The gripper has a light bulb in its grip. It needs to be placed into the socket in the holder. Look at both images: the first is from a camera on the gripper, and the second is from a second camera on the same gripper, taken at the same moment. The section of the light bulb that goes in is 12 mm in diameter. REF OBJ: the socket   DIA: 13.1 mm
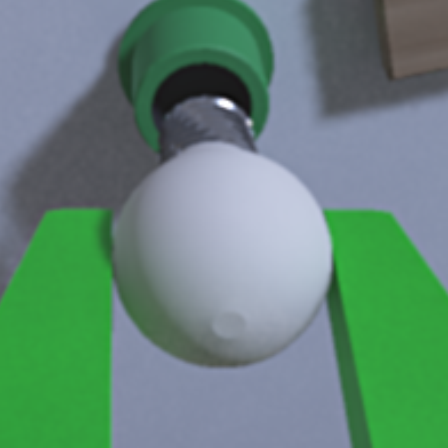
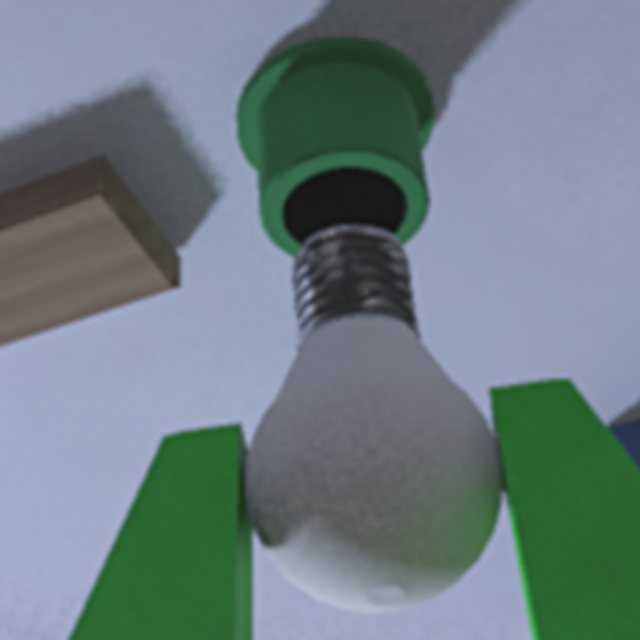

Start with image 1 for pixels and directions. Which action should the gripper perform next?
It's lined up and straight, so slide it straight in.
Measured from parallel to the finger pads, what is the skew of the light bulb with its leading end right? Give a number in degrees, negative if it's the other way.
0
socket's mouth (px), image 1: (201,108)
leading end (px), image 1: (205,138)
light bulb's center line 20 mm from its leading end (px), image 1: (216,226)
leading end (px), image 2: (349,263)
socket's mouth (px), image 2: (344,212)
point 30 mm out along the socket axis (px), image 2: (370,453)
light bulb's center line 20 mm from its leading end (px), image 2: (367,427)
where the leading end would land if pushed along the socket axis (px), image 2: (344,210)
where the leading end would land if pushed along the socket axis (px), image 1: (201,111)
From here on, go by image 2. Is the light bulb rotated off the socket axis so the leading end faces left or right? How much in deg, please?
0°
